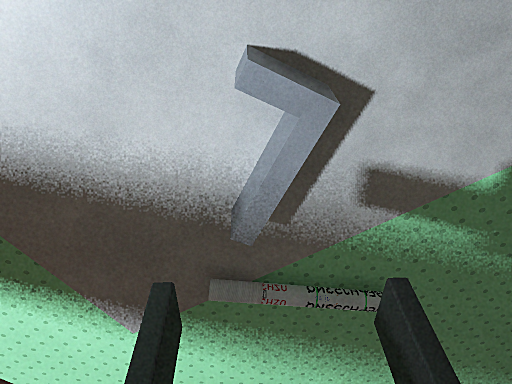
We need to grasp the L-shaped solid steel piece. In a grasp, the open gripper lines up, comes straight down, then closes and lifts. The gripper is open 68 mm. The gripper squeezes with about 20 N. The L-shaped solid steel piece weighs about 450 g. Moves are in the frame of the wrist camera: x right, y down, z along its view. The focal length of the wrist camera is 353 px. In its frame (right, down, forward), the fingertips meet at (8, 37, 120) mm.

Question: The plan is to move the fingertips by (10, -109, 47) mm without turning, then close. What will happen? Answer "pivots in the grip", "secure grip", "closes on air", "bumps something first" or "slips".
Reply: slips

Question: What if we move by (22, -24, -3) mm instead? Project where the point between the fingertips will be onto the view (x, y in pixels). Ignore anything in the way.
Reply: (347, 232)

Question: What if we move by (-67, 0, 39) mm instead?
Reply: (125, 275)

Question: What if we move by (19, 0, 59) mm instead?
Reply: (308, 265)

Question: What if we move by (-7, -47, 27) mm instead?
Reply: (258, 170)

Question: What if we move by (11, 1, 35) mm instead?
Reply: (299, 278)

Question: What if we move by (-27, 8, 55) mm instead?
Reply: (217, 284)

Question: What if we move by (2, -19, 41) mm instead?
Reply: (277, 232)

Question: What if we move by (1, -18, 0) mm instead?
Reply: (281, 249)
